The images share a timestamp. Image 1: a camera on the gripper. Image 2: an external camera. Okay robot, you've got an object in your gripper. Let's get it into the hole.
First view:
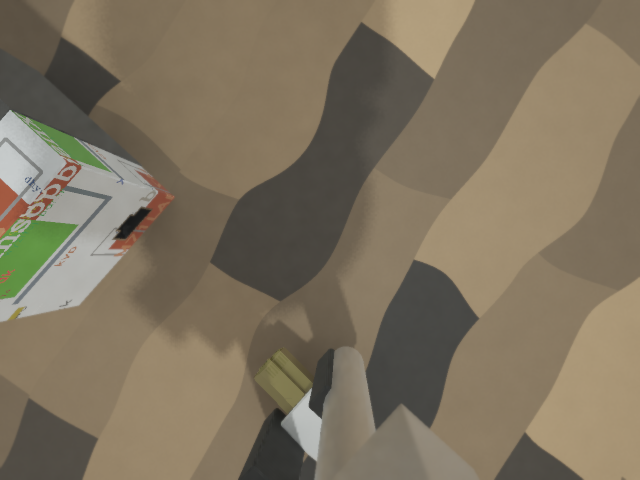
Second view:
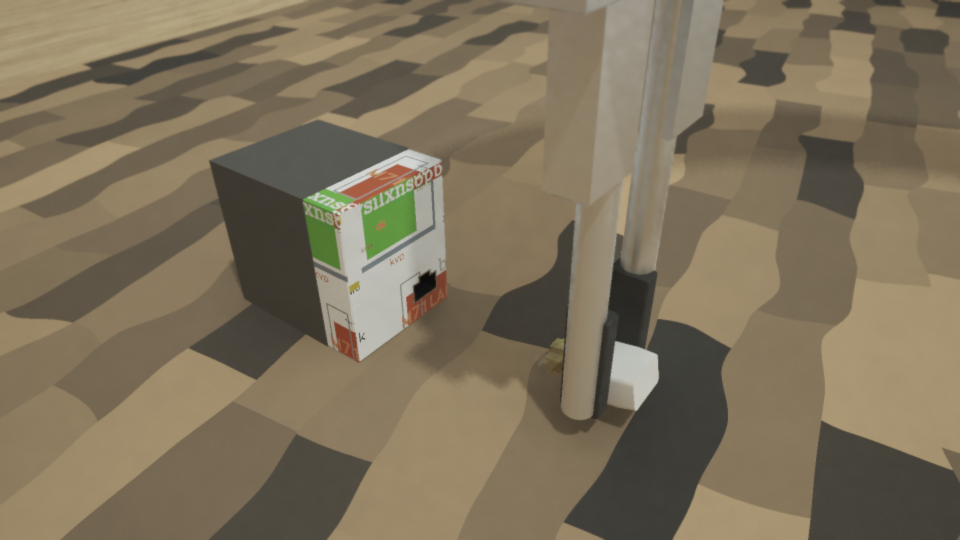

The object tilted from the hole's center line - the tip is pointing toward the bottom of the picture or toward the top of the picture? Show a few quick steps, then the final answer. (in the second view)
Tip at (555, 355)
30 mm back along its center line: (638, 379)
If it were straight, that would be at (637, 393)
The difference has a component of 13.0 px toward the top of the picture
At about 3.26 px/mm, that's 13.0 / 3.26 = 4.0 mm
Its rear end leans asin(4.0 / 30) = 8° that way, so its tip points toward the bottom of the picture
Final answer: Down

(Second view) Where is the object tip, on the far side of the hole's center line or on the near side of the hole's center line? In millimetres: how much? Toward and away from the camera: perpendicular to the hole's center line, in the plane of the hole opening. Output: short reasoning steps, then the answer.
The second view: tip at (555, 355), hole at (425, 286)
The first view: tip at (268, 361), hole at (132, 223)
Let g be the gap along the axis, d the offset away from the second view's camera, and s the offset downward in the second view
s ≈ 2.9 mm
In the second view it looks 48.8 mm out along the axis: 0.83 g + 0.56 d = 48.8
In the first view it looks 2.9 mm across the axis (down is positive): -0.87 d + 0.49 s = 2.9
Solving: g = 59.9 mm, d = -1.7 mm
Final answer: Near side, 1.7 mm

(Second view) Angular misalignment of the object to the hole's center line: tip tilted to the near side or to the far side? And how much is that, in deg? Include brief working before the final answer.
Tip at (555, 355)
30 mm back along its center line: (638, 379)
If it were straight, that would be at (637, 393)
The difference has a component of 3.1 px to the near side
At about 0.82 px/mm, that's 3.1 / 0.82 = 3.8 mm
Its rear end leans asin(3.8 / 30) = 7° that way, so its tip points to the far side
Final answer: Far side, 7°
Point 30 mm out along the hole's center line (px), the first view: (203, 288)
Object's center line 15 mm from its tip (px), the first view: (303, 397)
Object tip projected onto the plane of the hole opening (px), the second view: (419, 292)
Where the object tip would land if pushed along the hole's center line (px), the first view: (127, 231)
